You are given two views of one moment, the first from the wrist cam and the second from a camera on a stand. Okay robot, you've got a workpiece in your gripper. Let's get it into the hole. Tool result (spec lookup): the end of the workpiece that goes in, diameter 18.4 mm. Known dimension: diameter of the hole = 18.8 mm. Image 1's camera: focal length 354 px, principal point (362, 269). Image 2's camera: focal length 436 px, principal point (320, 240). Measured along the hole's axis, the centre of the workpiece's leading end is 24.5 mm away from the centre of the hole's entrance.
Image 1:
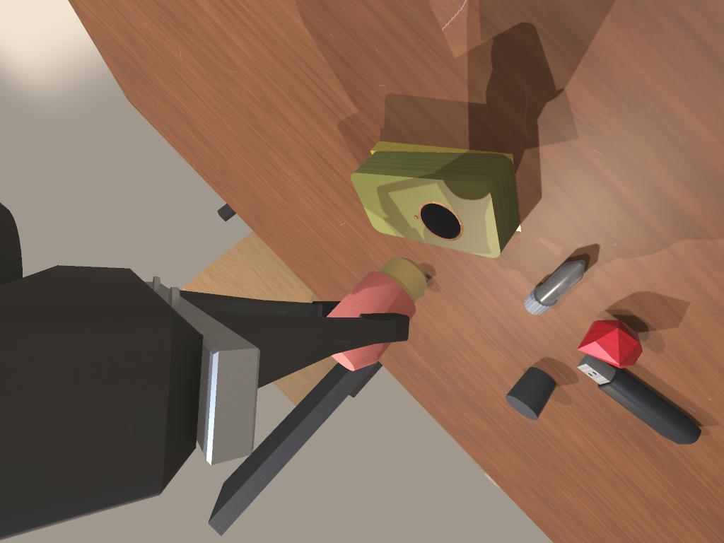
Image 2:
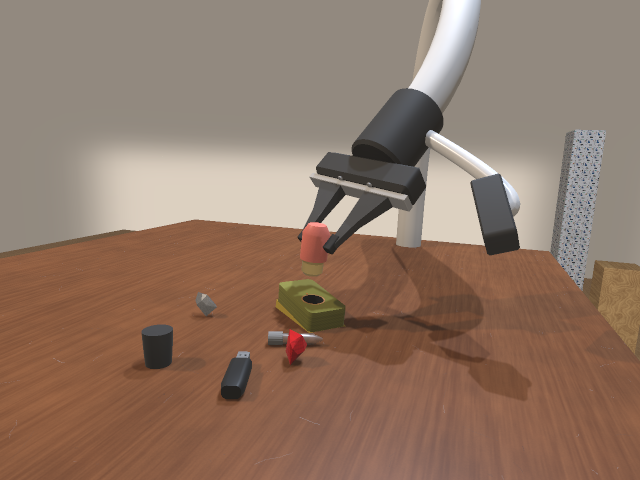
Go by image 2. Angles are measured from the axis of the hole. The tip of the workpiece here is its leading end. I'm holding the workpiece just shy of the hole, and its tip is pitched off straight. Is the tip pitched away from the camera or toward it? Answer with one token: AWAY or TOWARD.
TOWARD
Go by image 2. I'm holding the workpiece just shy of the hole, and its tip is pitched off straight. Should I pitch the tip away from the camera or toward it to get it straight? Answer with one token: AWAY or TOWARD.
AWAY
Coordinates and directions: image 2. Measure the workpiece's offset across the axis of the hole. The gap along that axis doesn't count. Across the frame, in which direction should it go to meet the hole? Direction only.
right
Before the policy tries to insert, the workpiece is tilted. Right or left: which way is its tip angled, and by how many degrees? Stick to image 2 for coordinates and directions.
Left, 2 degrees
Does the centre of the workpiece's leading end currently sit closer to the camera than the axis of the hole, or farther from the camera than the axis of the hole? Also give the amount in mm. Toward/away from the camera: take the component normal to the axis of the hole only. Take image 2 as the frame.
Closer, 2.6 mm
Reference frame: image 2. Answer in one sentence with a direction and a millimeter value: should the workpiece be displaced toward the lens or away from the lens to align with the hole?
It should be displaced 2.6 mm away from the lens.
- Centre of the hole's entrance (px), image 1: (440, 221)
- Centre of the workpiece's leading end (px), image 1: (411, 270)
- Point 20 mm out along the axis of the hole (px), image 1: (413, 254)
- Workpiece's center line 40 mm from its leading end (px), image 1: (344, 346)
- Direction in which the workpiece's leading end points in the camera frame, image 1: [0.63, -0.66, 0.41]
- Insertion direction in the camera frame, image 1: [0.61, -0.69, 0.39]
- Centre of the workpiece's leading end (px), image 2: (311, 274)
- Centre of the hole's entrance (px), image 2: (313, 299)
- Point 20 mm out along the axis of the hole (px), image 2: (315, 278)
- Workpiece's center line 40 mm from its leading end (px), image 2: (317, 229)
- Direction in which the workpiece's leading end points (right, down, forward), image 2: [-0.12, 0.96, 0.25]
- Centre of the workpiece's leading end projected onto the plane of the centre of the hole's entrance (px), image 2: (309, 300)
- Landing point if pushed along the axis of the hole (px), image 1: (443, 229)
